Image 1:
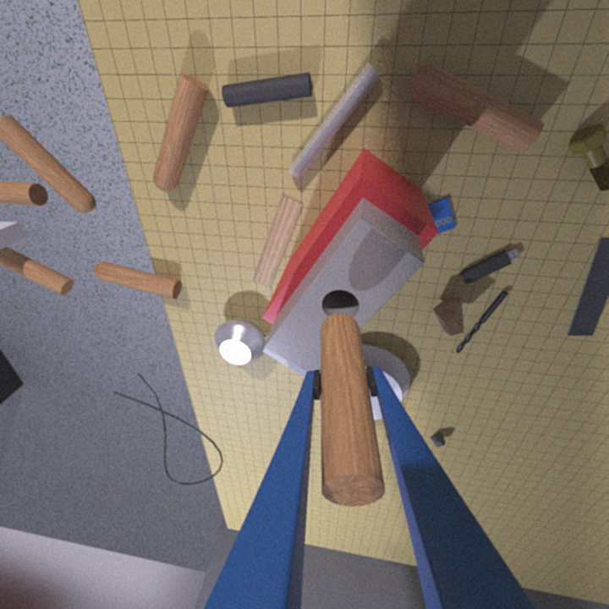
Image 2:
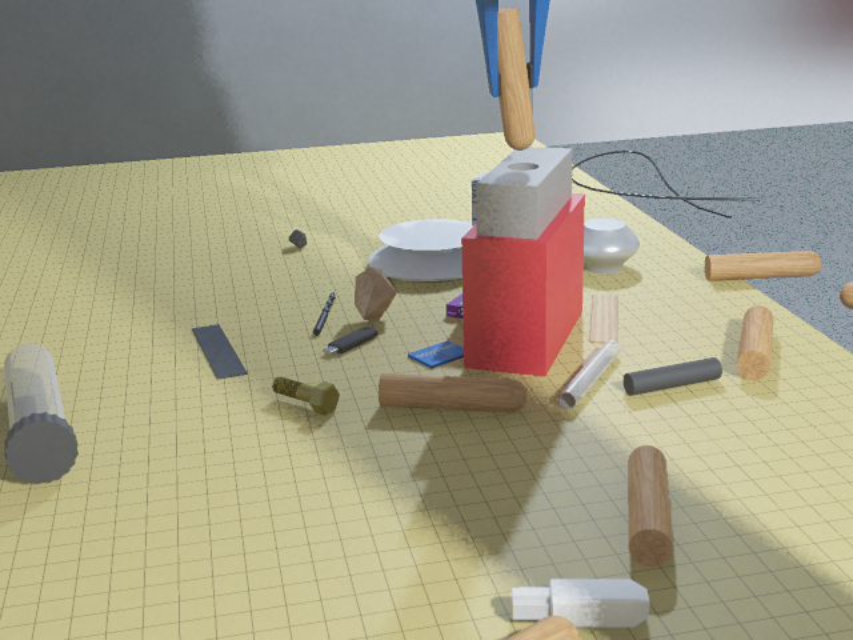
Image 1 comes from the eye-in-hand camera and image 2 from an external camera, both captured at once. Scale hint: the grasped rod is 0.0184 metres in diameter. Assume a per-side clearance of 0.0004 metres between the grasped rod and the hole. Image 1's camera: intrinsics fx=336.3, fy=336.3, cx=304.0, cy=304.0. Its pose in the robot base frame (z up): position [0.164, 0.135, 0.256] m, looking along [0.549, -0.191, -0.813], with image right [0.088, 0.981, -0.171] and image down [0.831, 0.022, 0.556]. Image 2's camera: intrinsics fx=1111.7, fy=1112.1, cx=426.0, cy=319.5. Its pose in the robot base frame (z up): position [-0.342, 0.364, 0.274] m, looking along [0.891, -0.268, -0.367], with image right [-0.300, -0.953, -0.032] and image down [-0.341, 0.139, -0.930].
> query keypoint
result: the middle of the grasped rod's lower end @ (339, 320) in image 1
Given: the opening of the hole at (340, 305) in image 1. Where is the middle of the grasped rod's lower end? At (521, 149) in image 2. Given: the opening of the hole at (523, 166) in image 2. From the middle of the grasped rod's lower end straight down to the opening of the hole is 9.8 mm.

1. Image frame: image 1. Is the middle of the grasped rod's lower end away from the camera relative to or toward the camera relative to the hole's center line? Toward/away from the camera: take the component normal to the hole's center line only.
Away

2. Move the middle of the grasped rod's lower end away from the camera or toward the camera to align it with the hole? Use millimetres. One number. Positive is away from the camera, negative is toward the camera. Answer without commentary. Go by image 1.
-2.2

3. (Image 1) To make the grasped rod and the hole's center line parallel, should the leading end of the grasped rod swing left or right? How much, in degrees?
Right, 8 degrees

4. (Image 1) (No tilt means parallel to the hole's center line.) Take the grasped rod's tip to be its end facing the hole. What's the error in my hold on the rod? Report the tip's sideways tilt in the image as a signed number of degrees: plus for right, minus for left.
-8°
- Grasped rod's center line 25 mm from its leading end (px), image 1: (341, 356)
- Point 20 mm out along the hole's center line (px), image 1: (336, 330)
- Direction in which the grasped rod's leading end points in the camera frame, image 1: [0.03, -0.57, 0.82]
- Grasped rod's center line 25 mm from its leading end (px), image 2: (515, 108)
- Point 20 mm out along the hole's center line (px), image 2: (523, 133)
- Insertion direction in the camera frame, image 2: [0.03, 0.93, 0.37]
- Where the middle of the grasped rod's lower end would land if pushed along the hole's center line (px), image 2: (521, 165)
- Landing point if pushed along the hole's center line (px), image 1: (340, 309)
